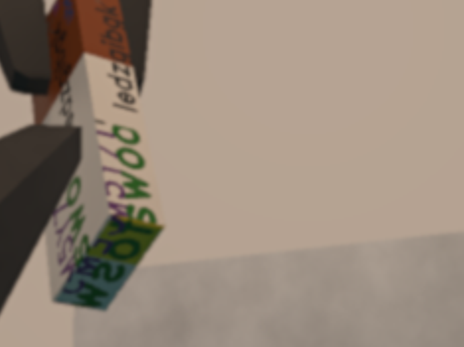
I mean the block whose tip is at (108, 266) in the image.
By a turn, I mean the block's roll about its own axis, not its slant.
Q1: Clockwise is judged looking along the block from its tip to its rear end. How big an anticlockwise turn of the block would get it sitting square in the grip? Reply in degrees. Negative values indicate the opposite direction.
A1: 15.2

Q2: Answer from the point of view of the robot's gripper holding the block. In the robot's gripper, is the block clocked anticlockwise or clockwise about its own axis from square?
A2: anticlockwise

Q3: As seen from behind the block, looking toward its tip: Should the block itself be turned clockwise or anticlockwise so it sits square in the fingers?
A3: clockwise

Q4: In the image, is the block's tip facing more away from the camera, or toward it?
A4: toward

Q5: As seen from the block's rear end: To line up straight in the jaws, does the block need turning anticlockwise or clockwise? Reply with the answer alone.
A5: clockwise
